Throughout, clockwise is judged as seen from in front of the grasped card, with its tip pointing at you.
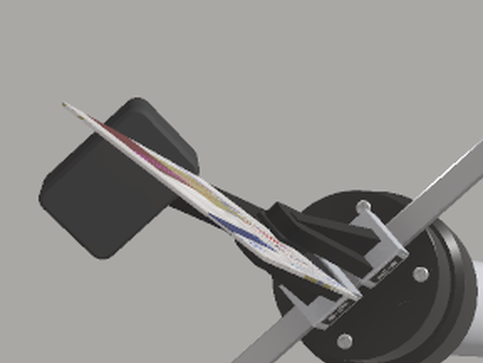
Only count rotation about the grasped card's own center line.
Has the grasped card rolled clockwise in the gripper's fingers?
no

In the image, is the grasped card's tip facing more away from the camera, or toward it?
toward

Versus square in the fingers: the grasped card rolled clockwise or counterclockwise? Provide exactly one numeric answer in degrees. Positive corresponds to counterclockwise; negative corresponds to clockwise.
12
